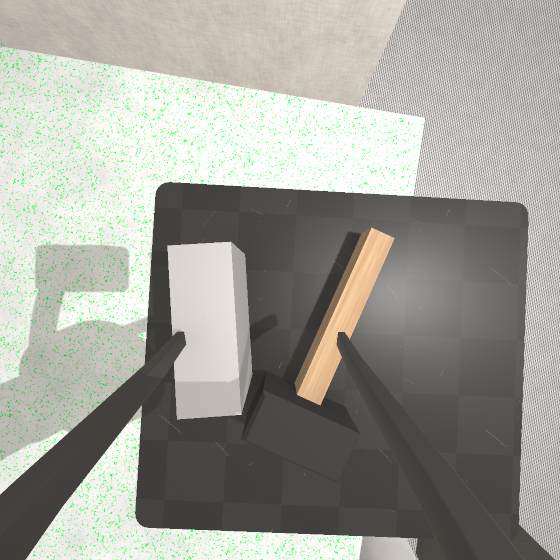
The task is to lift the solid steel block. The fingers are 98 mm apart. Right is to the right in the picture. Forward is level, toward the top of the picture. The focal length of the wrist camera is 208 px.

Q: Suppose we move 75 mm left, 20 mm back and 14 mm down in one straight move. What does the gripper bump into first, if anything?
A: The solid steel block

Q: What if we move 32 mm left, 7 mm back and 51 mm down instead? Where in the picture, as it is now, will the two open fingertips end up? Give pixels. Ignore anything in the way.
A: (173, 331) and (284, 331)

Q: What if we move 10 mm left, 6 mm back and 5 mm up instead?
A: (165, 350) and (324, 350)

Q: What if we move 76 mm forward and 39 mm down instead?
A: (206, 234) and (323, 236)

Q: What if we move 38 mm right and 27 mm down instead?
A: (250, 328) and (376, 329)

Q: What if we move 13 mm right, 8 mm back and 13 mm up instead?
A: (197, 357) and (365, 358)

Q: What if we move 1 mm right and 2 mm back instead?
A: (187, 340) and (339, 341)

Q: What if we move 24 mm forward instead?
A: (185, 301) and (337, 301)
